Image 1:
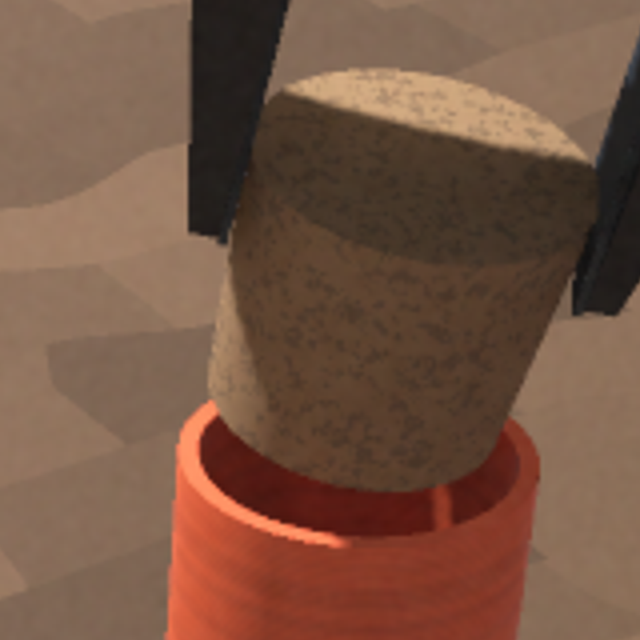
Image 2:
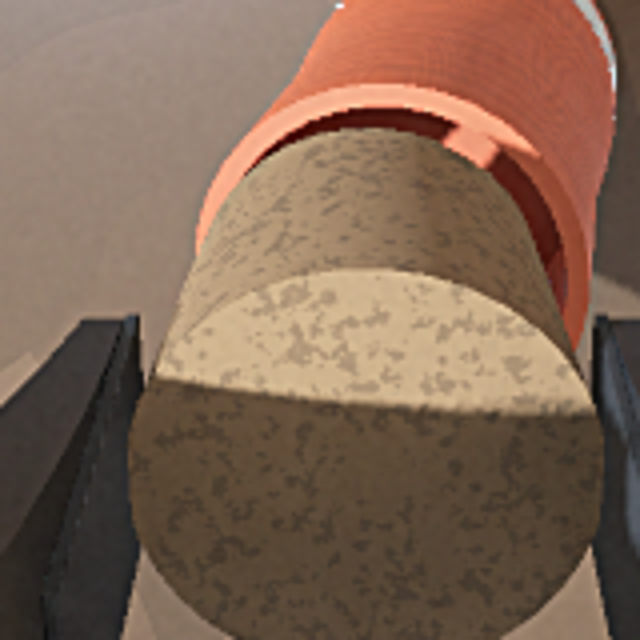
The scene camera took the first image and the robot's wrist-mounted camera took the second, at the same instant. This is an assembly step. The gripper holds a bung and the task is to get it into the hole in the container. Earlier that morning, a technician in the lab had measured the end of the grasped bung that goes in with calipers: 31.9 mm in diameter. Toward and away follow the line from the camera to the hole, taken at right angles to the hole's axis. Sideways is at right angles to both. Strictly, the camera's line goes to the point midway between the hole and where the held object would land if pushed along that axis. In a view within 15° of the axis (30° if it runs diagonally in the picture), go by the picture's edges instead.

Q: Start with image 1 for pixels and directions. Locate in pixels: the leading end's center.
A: x=352, y=399

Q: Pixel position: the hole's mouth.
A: x=357, y=454

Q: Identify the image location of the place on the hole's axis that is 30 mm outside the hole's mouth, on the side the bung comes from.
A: x=383, y=188

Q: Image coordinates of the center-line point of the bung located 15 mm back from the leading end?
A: x=389, y=279

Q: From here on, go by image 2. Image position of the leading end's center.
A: x=368, y=285

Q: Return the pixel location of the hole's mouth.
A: x=389, y=276

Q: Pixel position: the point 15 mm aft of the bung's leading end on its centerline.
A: x=367, y=378

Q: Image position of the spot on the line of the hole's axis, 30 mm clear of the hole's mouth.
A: x=325, y=432

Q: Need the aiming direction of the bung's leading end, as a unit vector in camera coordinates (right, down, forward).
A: [0.00, -0.37, 0.93]

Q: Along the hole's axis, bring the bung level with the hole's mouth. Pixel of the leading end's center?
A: x=378, y=261

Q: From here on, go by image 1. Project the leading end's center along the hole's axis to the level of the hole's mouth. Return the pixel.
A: x=348, y=447

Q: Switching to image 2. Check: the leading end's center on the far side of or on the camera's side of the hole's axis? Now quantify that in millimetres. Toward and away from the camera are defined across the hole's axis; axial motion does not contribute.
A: camera's side, 1.0 mm

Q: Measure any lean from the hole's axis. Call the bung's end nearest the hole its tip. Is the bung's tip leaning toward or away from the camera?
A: It's leaning toward the camera.

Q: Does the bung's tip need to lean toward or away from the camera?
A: It needs to lean away from the camera.

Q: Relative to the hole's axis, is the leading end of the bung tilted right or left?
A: left

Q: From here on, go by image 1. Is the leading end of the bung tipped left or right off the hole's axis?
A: left

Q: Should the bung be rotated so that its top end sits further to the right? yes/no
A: no
